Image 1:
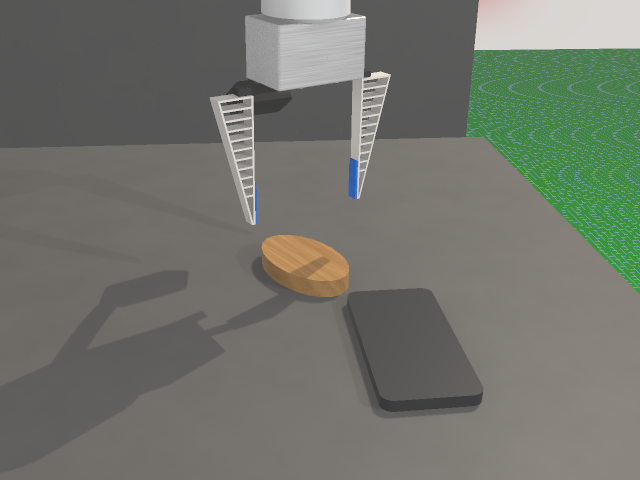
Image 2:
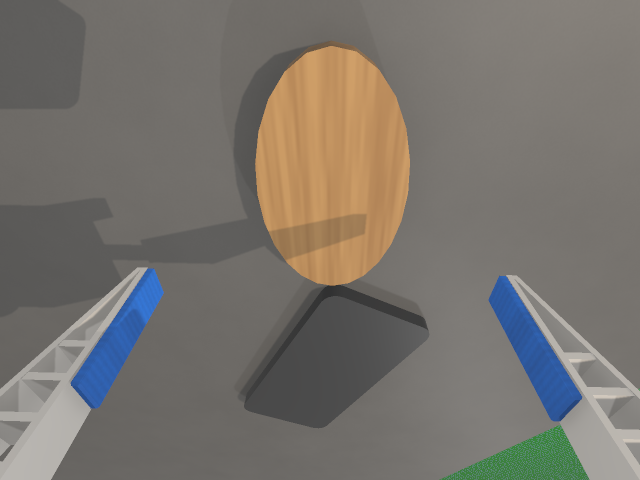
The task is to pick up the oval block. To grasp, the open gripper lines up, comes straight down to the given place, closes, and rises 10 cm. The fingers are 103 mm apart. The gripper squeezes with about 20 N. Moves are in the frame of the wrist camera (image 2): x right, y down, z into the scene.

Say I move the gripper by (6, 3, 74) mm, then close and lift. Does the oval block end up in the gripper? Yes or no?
No
